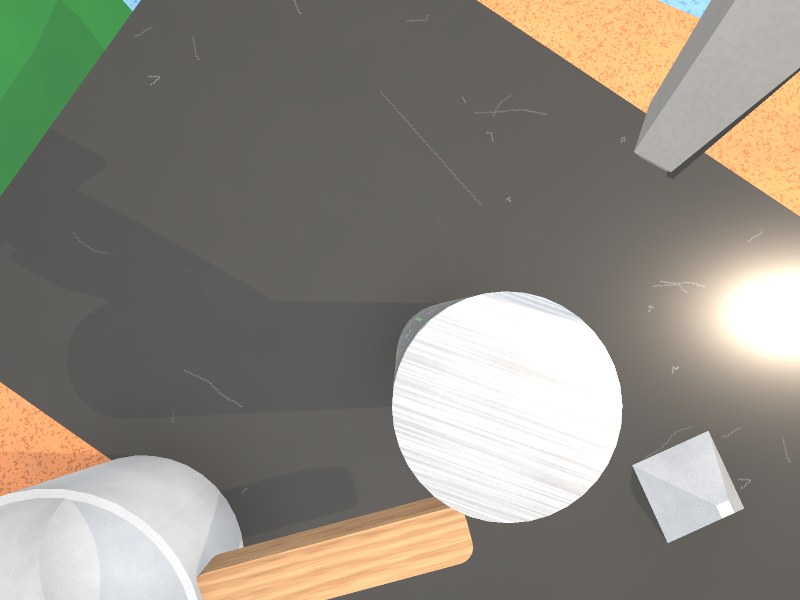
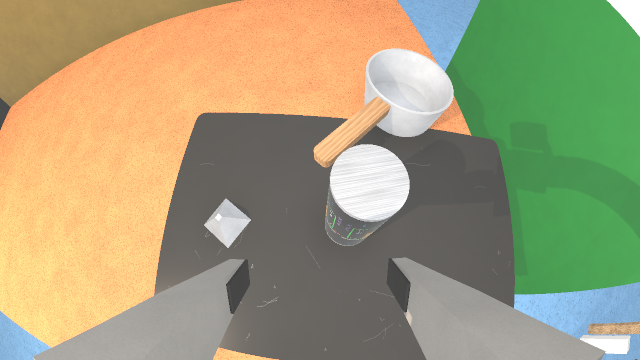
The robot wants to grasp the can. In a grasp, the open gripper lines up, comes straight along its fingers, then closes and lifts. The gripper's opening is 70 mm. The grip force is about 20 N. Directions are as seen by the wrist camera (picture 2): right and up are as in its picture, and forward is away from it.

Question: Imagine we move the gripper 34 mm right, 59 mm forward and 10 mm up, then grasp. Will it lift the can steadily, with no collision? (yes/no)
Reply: no

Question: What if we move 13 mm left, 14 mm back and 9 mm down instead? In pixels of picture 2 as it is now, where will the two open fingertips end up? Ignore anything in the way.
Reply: (217, 297) and (366, 300)

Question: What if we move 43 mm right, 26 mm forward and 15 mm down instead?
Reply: (331, 280) and (437, 272)

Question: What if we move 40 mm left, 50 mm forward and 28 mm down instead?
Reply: (219, 279) and (311, 283)

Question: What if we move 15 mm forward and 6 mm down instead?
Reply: (257, 272) and (379, 271)

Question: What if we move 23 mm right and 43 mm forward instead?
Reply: (300, 250) and (402, 246)

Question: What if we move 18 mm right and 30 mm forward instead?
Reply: (290, 256) and (401, 252)

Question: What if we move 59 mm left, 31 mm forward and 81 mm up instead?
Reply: (179, 128) and (278, 122)

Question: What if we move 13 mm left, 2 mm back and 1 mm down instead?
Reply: (224, 273) and (363, 275)
